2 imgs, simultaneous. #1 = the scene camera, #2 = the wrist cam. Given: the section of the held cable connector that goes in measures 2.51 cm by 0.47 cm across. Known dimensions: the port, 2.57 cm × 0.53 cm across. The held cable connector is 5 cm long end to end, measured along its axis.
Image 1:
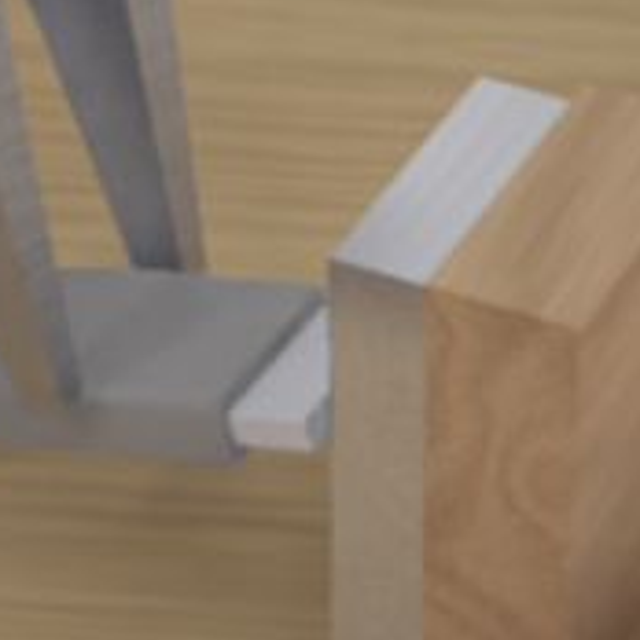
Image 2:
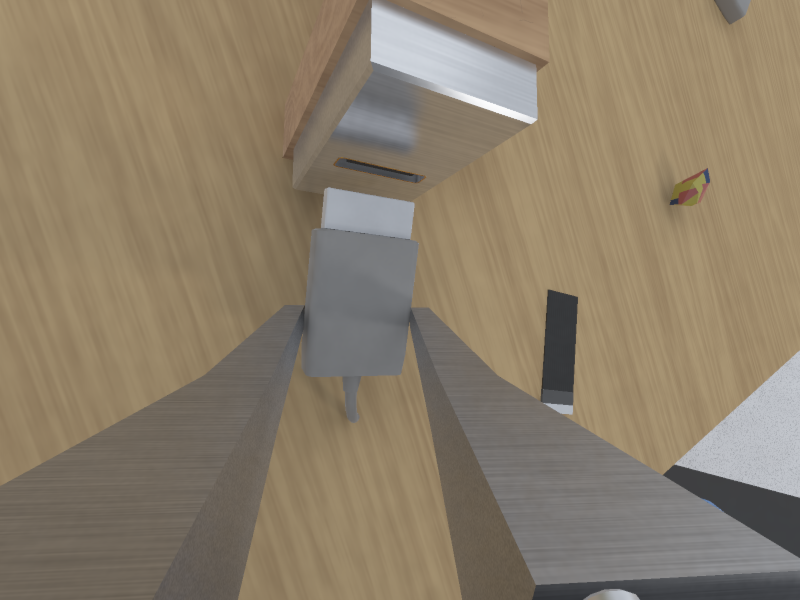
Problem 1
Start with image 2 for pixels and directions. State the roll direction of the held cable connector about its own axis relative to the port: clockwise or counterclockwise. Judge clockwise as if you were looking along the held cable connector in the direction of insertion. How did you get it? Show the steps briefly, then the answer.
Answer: Across its tip, its midline runs from (326, 188) to (412, 203)
Matched to the port, that would run from (326, 187) to (411, 203)
So it's rolled about 2° counterclockwise
Answer: counterclockwise
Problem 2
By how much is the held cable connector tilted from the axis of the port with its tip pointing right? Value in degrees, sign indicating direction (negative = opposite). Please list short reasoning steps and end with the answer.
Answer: Tip at (371, 195)
30 mm back along its center line: (359, 303)
If it were straight, that would be at (368, 304)
The difference has a component of 10.0 px left
At about 3.65 px/mm, that's 10.0 / 3.65 = 2.7 mm
Its tail end leans asin(2.7 / 30) = 5° that way, so its tip points right
Answer: +5
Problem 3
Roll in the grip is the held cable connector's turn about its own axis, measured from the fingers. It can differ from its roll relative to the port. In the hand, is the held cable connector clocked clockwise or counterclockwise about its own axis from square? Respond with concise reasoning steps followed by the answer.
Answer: Across its tip, its midline runs from (326, 188) to (412, 203)
Square in the fingers, that would run from (324, 189) to (415, 201)
So it's rolled about 18° clockwise
Answer: clockwise
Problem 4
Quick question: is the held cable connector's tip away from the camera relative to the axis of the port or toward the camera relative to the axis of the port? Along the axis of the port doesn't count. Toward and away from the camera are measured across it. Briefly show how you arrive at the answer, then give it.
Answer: Image 2: tip at (371, 195), port at (381, 171)
Image 1: tip at (355, 380), port at (401, 415)
Let g be the gap along the axis, d the offset away from image 2's camera, and s the offset to the right in image 2
s ≈ -2.7 mm
In image 2 it looks 6.5 mm out along the axis: 0.92 g + 0.4 d + 0.01 s = 6.5
In image 1 it looks -2.4 mm across the axis (down is positive): 0.94 d + 0.34 s = -2.4
Solving: g = 7.8 mm, d = -1.6 mm
Answer: toward
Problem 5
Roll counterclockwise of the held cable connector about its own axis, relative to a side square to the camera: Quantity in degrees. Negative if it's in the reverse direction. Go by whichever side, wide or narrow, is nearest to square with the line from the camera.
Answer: -19
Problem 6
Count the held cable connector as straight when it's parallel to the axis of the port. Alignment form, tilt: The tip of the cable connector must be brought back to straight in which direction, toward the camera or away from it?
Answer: The tip must be brought back 13° away from the camera.
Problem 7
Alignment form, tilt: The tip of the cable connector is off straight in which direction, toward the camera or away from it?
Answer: The tip is off straight by 13° toward the camera.
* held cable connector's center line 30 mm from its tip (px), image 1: (144, 362)
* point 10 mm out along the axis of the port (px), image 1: (327, 392)
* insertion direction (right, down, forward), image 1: [0.93, 0.26, -0.25]
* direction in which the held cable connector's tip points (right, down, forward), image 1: [0.92, 0.05, -0.39]
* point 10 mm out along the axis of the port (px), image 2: (380, 205)
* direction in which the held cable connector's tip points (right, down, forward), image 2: [0.12, -0.99, -0.12]
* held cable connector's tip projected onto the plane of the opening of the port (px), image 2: (371, 168)
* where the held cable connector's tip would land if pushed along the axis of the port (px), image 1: (413, 398)
